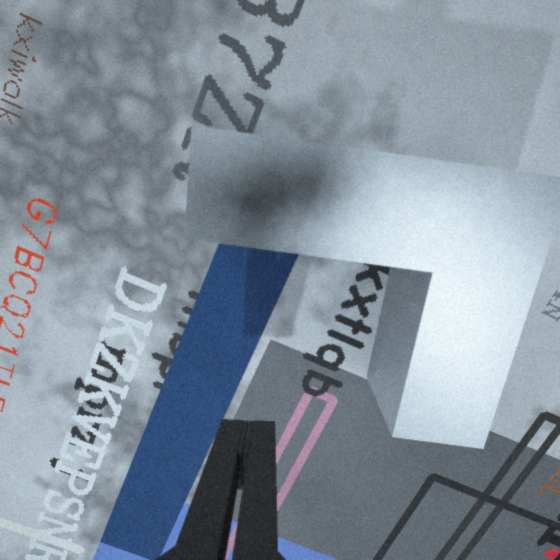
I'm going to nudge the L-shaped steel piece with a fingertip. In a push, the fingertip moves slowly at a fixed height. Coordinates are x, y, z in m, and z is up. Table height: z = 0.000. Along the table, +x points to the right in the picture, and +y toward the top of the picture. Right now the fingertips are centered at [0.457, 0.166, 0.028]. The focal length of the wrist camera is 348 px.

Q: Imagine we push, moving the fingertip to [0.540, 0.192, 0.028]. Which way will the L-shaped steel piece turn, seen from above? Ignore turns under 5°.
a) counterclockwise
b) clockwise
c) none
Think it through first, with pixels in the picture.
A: The push goes from [248, 437] to [524, 367].
In the picture, it goes mostly right.
The center of mass is at [386, 256]. Projected to the push's height, it's at [397, 263].
The push's line passes below the center of mass.
Pushing right, below the center of mass, turns it counterclockwise.
Answer: a
